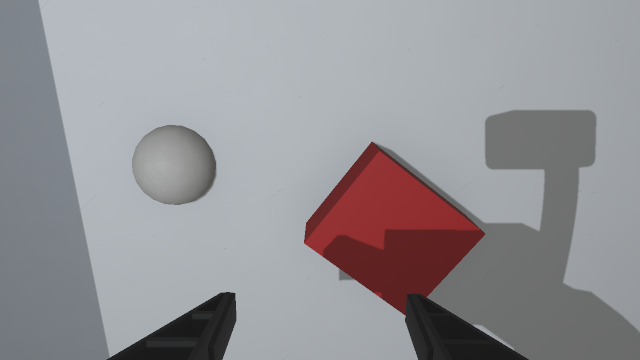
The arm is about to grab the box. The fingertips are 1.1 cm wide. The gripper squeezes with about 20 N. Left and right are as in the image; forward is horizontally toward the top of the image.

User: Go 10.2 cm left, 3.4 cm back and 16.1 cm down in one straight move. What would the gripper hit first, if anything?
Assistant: Nothing
